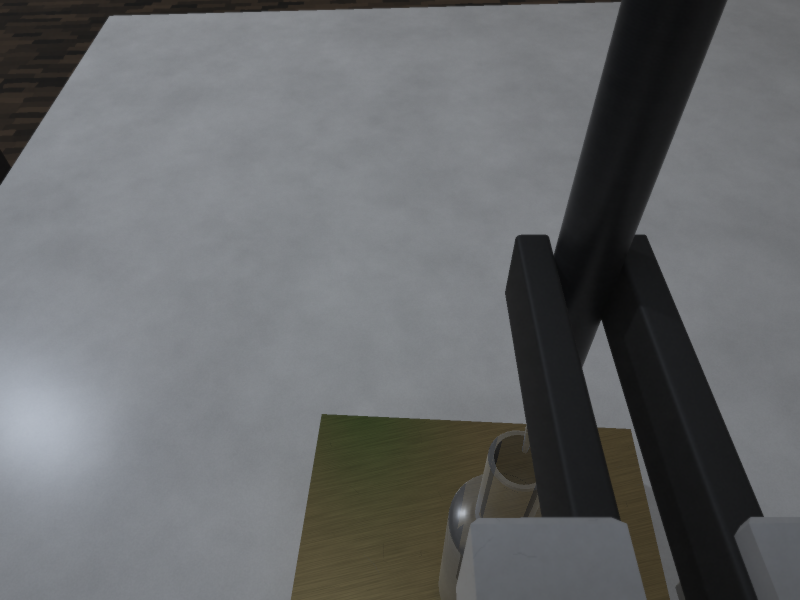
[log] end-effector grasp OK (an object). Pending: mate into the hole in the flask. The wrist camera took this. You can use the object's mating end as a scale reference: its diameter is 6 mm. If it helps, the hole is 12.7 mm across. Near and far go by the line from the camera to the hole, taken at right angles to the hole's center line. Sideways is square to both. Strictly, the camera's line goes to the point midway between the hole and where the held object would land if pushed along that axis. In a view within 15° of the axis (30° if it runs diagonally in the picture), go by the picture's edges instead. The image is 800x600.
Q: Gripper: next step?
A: It's lined up and straight, so guide it straight in.
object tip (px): (524, 450)
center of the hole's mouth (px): (521, 459)
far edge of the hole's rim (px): (528, 437)
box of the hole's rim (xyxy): [494, 435, 548, 484]
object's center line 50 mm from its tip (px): (572, 304)
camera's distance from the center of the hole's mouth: 14.7 cm
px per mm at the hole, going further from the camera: 3.8
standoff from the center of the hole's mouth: 7.6 mm
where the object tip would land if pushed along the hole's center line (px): (519, 466)
